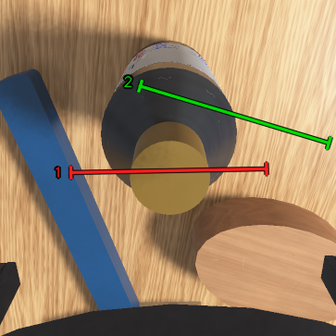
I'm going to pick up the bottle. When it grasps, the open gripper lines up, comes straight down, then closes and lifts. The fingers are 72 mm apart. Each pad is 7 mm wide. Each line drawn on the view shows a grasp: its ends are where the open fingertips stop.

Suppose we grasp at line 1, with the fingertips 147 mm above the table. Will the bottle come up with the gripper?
Yes.
